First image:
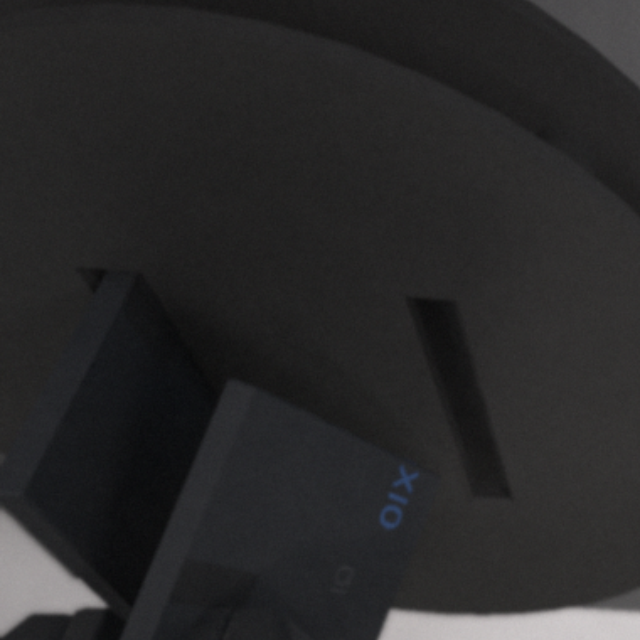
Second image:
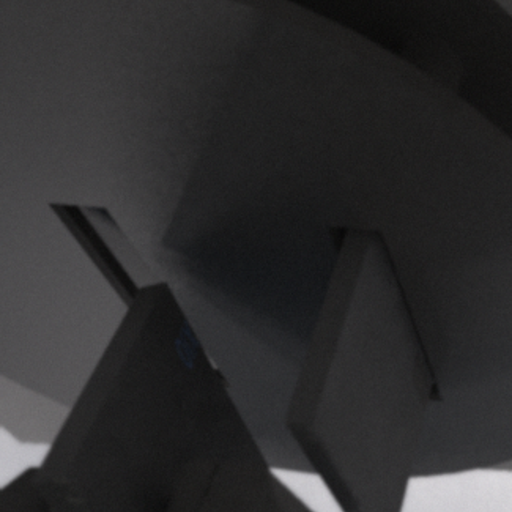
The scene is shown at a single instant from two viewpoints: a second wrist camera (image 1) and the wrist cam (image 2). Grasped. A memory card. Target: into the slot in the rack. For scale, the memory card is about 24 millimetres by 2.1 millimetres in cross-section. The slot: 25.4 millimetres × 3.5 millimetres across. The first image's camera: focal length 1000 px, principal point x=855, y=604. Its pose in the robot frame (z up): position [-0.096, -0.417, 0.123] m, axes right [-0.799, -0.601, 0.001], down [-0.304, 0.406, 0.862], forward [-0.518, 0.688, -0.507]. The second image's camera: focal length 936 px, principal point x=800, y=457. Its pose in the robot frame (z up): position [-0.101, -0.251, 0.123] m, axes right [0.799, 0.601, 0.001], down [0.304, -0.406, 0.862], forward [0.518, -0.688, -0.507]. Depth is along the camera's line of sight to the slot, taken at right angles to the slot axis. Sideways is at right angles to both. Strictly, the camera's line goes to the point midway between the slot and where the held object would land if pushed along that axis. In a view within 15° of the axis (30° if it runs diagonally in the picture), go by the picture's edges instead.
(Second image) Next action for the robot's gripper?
Tilt the memory card's back end 32° away from the camera, pivoting on its leading end. Roll it 9° clockwise, as seen from its back end. Shift the memory card 7.7 mm left and 0.7 mm toward the camera. Then slide it straight in.
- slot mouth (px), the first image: x=462, y=415
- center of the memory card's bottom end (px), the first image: x=352, y=434
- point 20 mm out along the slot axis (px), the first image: x=410, y=617
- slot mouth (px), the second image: x=151, y=307
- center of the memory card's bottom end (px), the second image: x=217, y=396
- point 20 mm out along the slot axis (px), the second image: x=68, y=491
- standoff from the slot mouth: 6.6 mm
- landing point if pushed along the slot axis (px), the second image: x=238, y=341
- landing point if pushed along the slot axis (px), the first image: x=372, y=371

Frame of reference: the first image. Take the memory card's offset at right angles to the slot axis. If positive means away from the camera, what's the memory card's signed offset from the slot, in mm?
-1.9 mm

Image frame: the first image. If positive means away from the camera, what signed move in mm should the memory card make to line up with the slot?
+1.9 mm
